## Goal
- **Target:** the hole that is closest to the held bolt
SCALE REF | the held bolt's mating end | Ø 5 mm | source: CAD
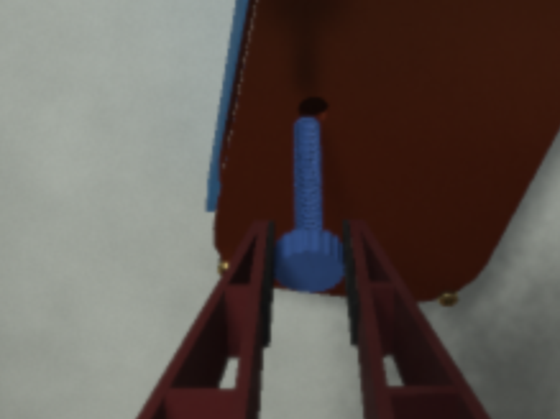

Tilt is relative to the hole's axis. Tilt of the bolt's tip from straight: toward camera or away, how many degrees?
Toward, 3.9°

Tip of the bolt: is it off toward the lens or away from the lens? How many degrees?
Toward the lens, 3.9°

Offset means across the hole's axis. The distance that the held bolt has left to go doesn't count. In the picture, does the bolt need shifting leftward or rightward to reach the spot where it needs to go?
It needs shifting rightward.

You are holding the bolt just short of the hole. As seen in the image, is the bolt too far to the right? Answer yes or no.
No

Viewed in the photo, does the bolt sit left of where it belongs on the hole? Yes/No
Yes

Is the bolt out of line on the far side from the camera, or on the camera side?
On the camera side, 1.3 mm.
